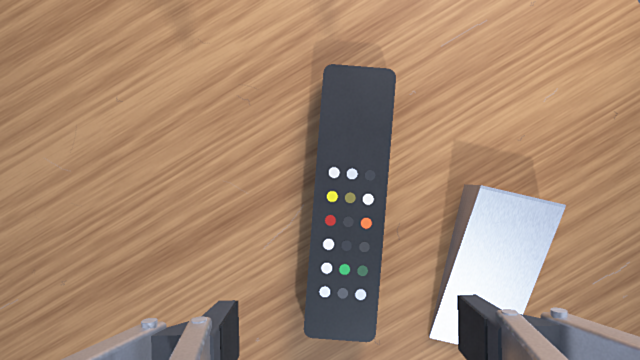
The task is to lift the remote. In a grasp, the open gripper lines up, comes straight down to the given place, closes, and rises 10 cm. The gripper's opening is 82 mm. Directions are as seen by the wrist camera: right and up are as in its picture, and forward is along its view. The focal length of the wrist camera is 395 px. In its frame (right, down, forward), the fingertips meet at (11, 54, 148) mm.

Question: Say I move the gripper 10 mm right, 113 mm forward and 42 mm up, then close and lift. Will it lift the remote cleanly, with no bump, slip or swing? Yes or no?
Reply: No

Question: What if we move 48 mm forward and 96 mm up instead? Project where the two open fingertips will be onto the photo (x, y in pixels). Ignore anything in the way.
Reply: (258, 98) and (423, 94)

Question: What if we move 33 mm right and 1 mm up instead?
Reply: (326, 325) and (544, 320)

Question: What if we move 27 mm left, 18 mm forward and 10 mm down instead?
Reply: (183, 334) and (378, 330)

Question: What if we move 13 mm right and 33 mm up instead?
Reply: (273, 239) and (491, 233)

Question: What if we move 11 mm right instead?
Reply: (268, 327) and (486, 322)

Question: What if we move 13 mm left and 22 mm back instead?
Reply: (182, 353) and (439, 346)
